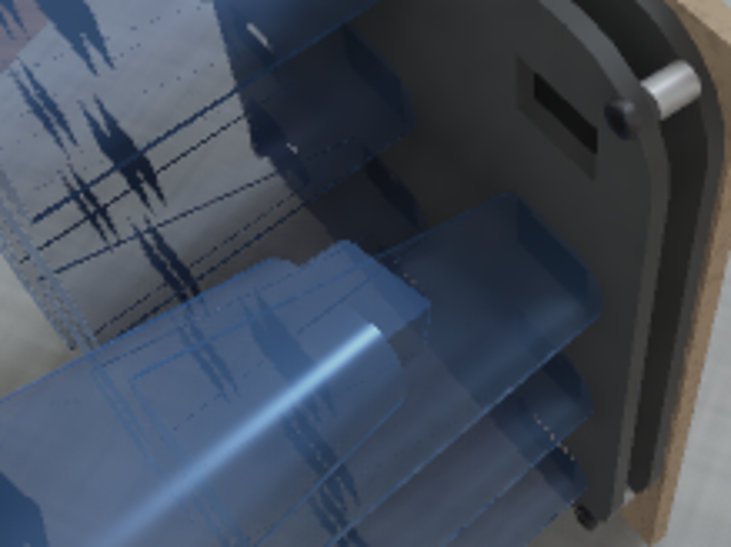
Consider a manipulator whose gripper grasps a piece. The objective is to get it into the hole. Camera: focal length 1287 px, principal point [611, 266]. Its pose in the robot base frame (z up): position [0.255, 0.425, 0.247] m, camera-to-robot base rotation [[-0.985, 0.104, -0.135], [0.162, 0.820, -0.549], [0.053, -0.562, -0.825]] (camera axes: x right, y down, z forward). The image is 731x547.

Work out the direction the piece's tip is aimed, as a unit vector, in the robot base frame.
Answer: [-0.72, -0.66, -0.21]
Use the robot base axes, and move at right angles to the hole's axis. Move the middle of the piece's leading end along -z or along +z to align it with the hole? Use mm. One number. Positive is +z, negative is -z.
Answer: 6.9
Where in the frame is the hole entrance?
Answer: [555, 118]
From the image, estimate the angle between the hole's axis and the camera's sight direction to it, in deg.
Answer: 65 degrees
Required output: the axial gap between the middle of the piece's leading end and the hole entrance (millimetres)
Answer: 29.4 mm
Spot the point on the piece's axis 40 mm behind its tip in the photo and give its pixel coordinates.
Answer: [106, 497]
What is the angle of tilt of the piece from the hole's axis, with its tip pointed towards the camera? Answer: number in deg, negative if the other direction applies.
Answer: -16
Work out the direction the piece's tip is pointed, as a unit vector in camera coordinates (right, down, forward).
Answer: [0.59, -0.50, 0.63]
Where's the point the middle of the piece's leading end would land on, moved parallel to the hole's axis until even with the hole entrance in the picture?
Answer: [575, 173]
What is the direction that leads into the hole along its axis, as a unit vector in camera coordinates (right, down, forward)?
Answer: [0.76, -0.51, 0.40]
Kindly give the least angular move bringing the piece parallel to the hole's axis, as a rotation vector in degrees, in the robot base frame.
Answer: [-6, 10, -11]
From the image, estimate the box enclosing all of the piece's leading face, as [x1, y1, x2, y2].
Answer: [344, 239, 431, 345]
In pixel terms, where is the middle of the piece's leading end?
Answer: [386, 292]
